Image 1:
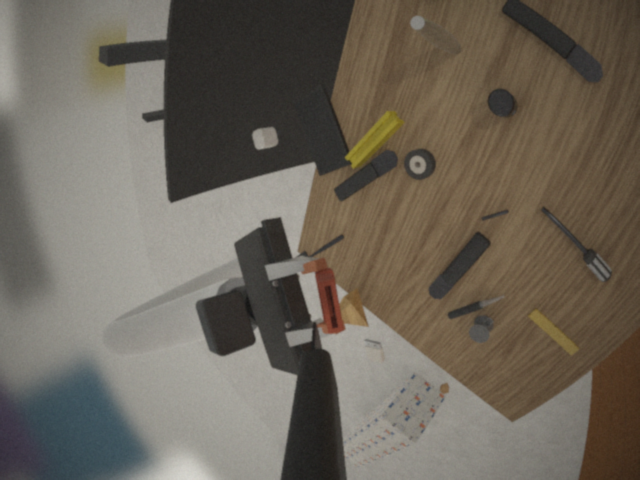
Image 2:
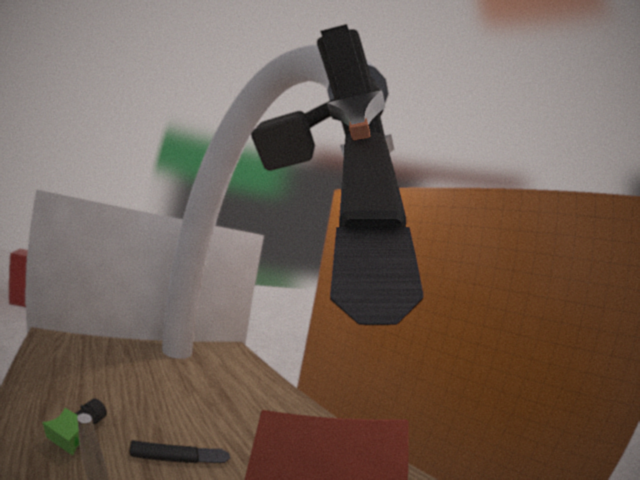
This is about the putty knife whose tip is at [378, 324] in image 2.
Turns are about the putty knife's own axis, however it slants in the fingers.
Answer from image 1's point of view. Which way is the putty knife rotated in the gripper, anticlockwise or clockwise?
Anticlockwise
